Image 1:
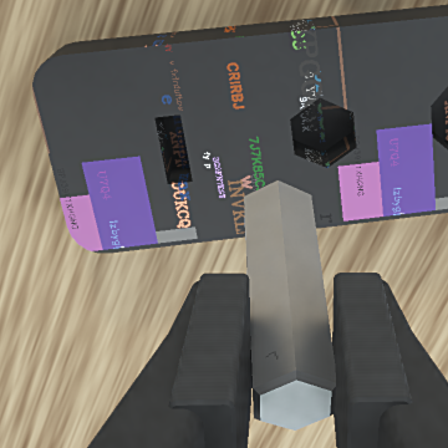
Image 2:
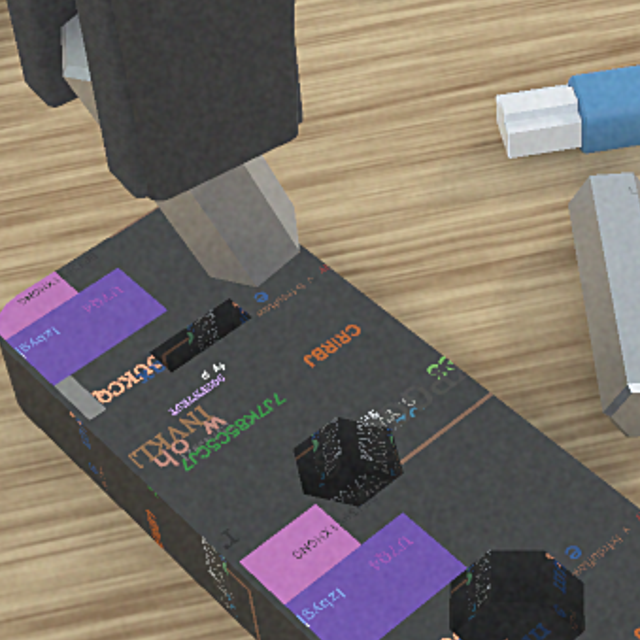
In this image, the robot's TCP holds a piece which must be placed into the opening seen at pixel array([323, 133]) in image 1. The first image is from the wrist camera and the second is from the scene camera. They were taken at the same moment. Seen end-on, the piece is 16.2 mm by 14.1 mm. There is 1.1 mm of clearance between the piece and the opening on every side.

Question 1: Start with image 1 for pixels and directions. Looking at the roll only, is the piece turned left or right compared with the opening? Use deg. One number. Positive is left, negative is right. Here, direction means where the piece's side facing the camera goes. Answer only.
-7
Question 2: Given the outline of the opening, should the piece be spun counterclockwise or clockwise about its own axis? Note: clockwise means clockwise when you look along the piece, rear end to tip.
Counterclockwise
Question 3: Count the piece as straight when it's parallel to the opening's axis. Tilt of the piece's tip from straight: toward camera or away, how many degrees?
Toward, 18°
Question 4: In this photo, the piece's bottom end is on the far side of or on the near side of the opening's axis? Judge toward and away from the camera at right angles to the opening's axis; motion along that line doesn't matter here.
Far side
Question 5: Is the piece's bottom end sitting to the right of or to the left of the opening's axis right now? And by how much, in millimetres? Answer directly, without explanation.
Left, 13 mm
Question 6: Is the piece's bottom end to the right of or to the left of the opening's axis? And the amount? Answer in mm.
Left, 13 mm
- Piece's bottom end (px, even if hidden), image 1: [277, 207]
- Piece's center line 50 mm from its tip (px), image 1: [294, 391]
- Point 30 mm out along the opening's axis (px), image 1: [333, 170]
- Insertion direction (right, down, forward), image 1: [-0.12, -0.43, 0.89]
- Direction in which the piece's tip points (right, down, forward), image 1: [-0.14, -0.68, 0.72]
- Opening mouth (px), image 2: [347, 461]
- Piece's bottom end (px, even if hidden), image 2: [254, 245]
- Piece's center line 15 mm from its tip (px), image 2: [218, 191]
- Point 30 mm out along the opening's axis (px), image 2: [333, 337]
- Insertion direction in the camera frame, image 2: [0.06, 0.70, 0.71]
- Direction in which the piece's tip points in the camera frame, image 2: [0.29, 0.51, 0.81]
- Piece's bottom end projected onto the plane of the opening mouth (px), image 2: [282, 424]
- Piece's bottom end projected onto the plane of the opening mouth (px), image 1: [274, 149]
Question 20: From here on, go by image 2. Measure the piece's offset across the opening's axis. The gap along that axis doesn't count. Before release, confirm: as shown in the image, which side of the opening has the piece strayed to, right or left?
Left
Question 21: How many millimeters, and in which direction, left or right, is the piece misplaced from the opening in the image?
10 mm, left
